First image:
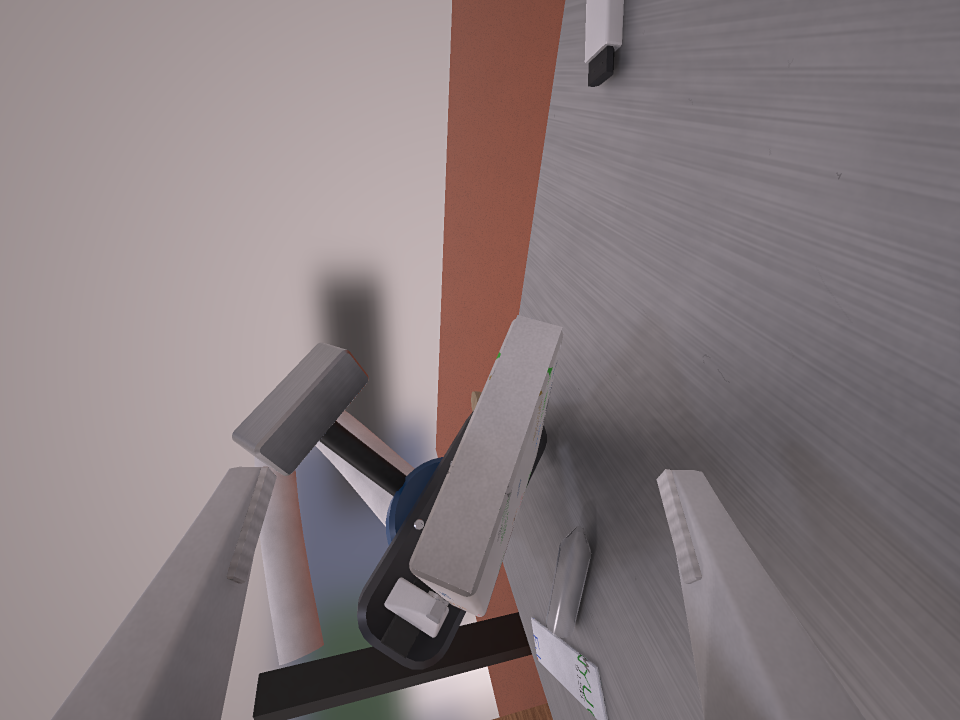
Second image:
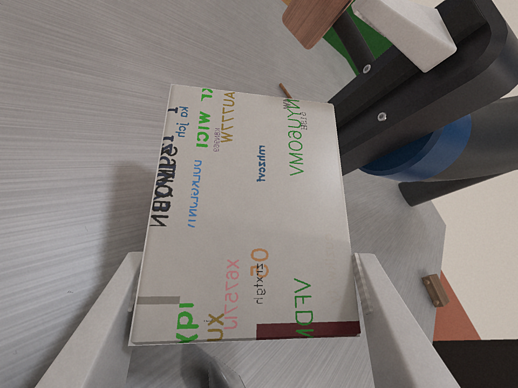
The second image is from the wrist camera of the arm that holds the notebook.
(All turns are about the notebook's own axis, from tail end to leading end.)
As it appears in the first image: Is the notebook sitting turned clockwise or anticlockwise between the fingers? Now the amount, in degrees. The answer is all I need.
anticlockwise, 8°
